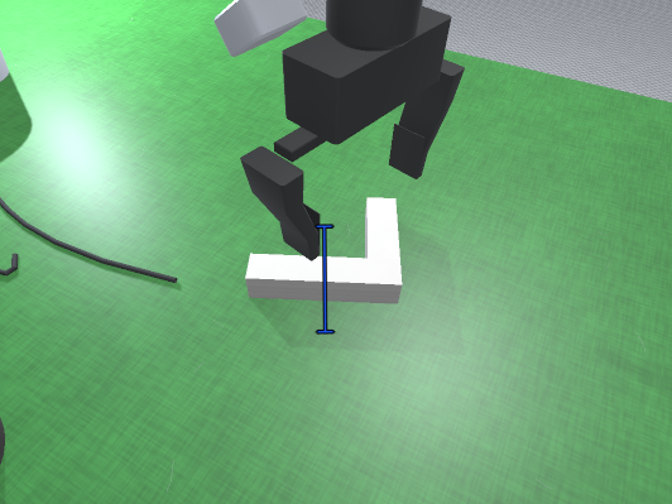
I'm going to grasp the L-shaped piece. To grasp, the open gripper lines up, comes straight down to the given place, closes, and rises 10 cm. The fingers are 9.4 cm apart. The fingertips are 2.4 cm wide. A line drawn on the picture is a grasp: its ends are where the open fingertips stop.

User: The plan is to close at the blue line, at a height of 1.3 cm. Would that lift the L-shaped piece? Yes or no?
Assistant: Yes
